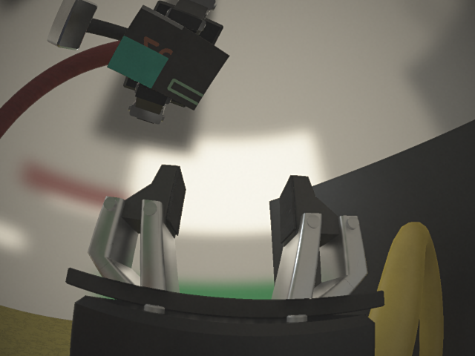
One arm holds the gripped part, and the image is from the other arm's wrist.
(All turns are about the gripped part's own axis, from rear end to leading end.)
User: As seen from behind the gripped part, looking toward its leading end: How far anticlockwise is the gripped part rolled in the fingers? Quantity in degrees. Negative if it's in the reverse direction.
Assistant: 9
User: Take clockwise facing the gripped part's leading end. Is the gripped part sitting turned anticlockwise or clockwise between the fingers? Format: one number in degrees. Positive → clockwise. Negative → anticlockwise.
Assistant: 9
